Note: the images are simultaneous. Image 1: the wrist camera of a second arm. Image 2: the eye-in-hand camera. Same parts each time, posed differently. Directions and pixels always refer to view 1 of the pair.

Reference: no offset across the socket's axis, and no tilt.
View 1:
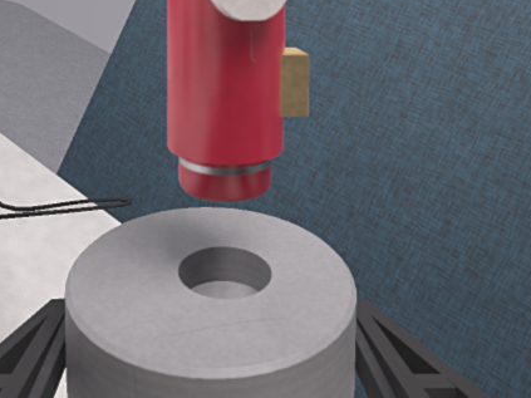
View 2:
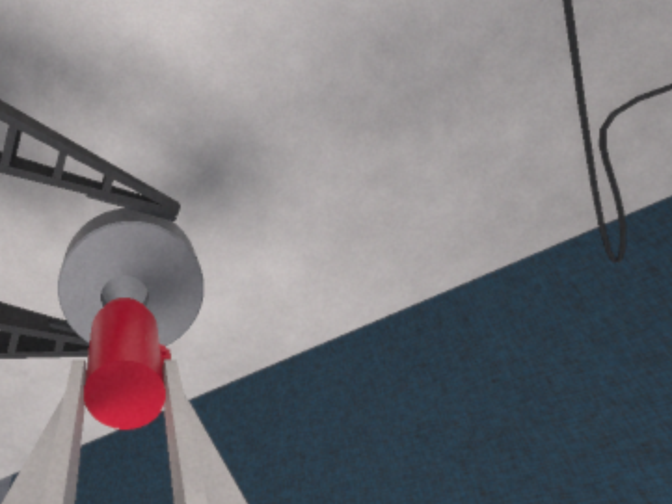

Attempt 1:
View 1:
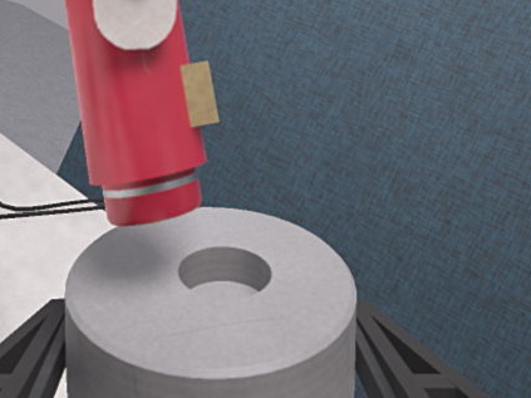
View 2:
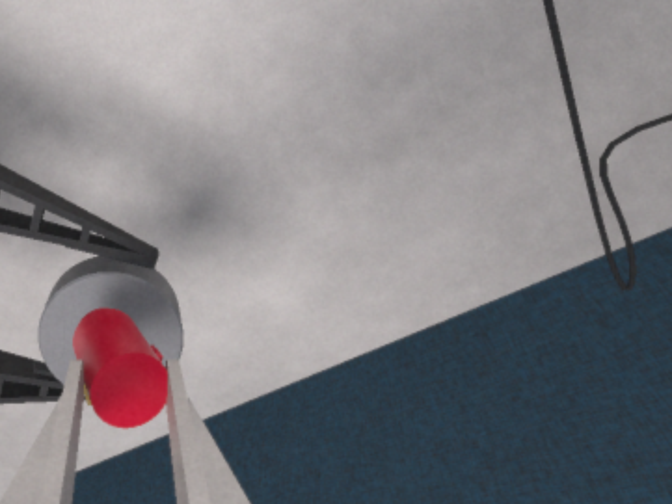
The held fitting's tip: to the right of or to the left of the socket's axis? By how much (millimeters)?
left, 11.0 mm
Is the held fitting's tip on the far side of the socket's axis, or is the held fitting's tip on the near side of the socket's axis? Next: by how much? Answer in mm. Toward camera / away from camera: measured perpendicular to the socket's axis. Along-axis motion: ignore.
near side, 2.8 mm
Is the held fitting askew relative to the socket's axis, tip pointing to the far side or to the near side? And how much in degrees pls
near side, 13°
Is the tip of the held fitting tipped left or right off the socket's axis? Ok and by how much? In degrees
right, 10°
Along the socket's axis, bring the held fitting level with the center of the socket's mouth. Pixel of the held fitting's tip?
(155, 280)
